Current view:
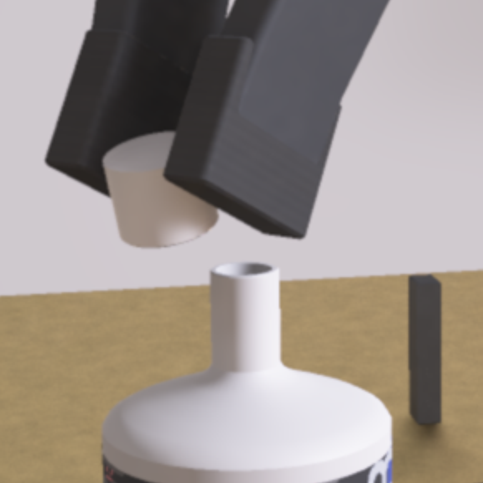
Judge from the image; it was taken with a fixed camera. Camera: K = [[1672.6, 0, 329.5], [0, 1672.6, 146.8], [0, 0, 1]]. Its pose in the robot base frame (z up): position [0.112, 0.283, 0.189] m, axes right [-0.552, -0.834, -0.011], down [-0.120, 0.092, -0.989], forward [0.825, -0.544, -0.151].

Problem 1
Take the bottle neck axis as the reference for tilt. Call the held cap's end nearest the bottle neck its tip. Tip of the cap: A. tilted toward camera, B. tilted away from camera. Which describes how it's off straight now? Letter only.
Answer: B
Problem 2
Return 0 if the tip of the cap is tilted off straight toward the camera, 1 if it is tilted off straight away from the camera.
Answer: 1
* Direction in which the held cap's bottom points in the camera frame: [0.15, 0.92, 0.36]
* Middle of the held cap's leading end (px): x=169, y=226
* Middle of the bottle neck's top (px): x=244, y=268
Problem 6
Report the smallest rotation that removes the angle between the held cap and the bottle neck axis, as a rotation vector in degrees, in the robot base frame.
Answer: [14, 6, 0]
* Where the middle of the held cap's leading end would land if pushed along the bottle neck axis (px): x=171, y=283
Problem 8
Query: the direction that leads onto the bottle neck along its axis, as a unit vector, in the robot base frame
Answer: [0.00, 0.00, -1.00]
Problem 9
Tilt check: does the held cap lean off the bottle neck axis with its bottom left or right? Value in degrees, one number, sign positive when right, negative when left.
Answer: 9
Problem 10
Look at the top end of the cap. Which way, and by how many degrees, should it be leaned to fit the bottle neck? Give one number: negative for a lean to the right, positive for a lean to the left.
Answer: -9°
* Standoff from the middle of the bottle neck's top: 8 mm
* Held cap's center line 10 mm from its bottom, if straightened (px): x=167, y=156
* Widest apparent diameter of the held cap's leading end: 101 px
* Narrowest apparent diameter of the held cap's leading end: 39 px
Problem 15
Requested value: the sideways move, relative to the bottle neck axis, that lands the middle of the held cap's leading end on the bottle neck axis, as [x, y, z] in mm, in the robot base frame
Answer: [2.2, -13.3, 0.0]
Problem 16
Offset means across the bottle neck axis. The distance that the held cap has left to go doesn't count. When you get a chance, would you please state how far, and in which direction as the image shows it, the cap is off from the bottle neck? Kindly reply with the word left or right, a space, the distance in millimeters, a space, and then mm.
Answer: left 11 mm
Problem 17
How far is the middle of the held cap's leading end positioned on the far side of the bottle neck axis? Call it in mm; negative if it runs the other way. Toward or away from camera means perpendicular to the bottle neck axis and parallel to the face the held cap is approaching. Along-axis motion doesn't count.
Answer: -8
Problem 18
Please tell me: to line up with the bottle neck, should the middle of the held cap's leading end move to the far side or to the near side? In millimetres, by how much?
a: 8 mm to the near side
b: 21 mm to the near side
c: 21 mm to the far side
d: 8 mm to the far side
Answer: d
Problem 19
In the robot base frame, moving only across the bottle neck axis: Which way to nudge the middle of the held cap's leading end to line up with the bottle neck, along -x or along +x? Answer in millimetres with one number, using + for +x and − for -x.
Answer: 2
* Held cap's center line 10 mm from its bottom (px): x=155, y=161
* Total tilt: 15 deg
